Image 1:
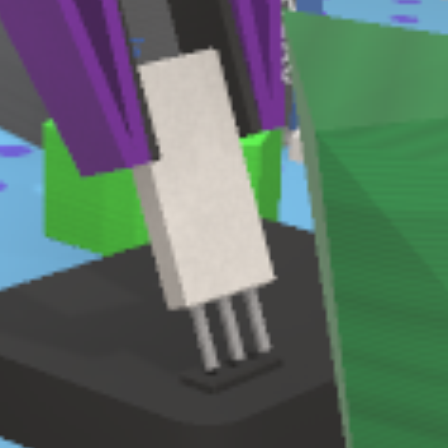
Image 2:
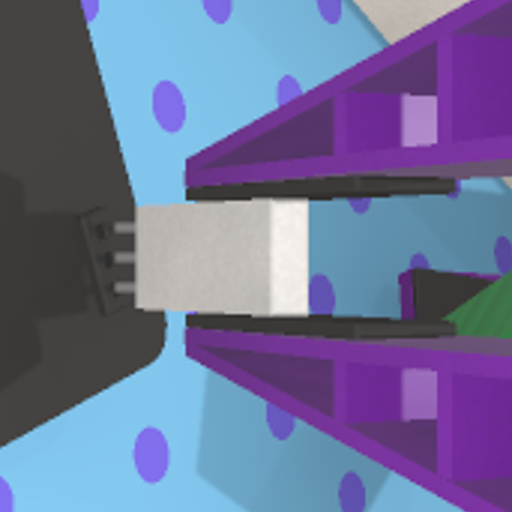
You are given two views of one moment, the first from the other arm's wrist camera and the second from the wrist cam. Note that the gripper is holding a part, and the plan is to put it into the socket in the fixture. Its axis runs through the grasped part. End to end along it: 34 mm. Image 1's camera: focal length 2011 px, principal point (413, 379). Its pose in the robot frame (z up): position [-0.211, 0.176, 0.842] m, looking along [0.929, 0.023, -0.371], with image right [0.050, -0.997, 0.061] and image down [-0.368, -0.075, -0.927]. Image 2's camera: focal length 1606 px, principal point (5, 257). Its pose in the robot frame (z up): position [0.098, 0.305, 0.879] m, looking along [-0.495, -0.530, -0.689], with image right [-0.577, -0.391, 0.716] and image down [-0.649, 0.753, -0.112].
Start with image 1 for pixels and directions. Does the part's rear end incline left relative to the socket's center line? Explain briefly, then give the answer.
Tip at (238, 358)
30 mm back along its center line: (170, 93)
If it were straight, that would be at (246, 93)
The difference has a component of 78.0 px left
At about 9.34 px/mm, that's 78.0 / 9.34 = 8.4 mm
Its rear end leans asin(8.4 / 30) = 16° that way, so its tip points right
Final answer: yes
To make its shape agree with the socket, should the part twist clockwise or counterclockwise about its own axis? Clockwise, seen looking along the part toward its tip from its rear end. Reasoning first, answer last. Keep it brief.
Across its tip, its midline runs from (208, 369) to (268, 348)
Matched to the socket, that would run from (214, 368) to (261, 349)
So it's rolled about 17° clockwise
Final answer: counterclockwise
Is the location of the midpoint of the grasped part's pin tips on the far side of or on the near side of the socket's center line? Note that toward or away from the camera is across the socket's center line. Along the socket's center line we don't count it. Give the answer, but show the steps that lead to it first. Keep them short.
Image 1: tip at (238, 358), socket at (232, 363)
Image 2: tip at (119, 257), socket at (109, 260)
Let g be the gap along the axis, d the offset away from image 1's camera, and s the offset to the right in image 1
s ≈ 0.7 mm
In image 1 it looks 0.5 mm out along the axis: 0.93 g + 0.37 d = 0.5
In image 2 it looks 1.2 mm out along the axis: 0.77 g - 0.5 d + 0.4 s = 1.2
Solving: g = 0.8 mm, d = -0.6 mm
Final answer: near side
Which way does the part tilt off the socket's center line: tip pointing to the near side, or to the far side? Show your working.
If it were straight, the part would be seen about 69° from end-on
It's seen about 82° from end-on
Its rear end leans 82 - 69 = 13° to the far side, so its tip points to the near side
Final answer: near side
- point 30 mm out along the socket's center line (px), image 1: (239, 99)
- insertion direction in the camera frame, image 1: [-0.06, 0.93, 0.37]
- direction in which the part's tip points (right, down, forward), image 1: [0.24, 0.96, 0.16]
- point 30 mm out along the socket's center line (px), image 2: (328, 228)
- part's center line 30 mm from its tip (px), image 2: (270, 257)
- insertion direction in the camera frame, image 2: [-0.72, 0.11, 0.69]
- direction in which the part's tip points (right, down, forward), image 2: [-0.44, 0.00, 0.90]
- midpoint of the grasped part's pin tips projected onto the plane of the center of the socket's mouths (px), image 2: (114, 258)
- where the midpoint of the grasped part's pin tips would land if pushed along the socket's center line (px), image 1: (238, 365)
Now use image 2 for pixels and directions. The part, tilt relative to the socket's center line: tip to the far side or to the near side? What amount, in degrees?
far side, 21 deg
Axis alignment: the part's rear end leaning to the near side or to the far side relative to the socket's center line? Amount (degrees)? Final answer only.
near side, 21 deg
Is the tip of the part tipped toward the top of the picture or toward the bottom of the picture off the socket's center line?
up
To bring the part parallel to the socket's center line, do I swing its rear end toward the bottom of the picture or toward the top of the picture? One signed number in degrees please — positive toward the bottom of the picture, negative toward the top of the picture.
-4
